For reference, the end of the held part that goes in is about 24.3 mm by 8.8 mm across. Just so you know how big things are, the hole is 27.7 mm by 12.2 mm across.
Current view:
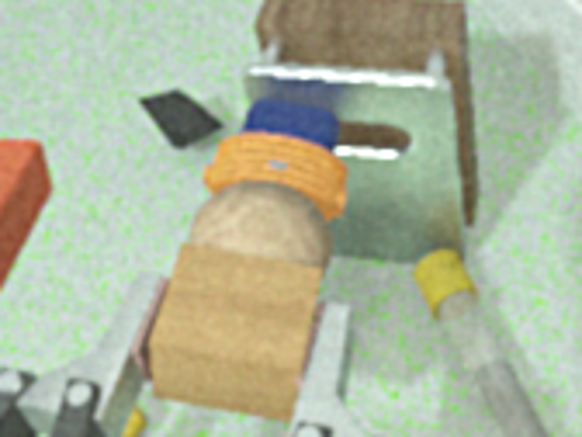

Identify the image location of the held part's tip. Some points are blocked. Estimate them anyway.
x=295, y=113

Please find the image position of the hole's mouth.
x=359, y=137

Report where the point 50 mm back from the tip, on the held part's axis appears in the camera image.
x=250, y=282

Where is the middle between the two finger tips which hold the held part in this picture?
x=248, y=305

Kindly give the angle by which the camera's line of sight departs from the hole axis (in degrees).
53°

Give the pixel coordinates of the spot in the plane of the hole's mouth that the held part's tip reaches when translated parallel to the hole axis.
x=296, y=111

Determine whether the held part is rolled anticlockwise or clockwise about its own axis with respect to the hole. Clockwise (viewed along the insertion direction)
clockwise

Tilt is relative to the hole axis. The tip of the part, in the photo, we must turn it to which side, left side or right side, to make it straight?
right

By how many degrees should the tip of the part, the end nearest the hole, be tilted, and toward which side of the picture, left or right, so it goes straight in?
3° to the right

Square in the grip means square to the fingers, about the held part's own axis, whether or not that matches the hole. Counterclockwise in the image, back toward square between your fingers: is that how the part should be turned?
Yes

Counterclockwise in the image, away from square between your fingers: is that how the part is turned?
No

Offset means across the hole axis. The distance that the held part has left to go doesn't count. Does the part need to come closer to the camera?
No.

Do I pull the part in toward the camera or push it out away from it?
Push it out away from the camera, 3.6 mm.

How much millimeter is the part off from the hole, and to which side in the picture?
17.5 mm to the left
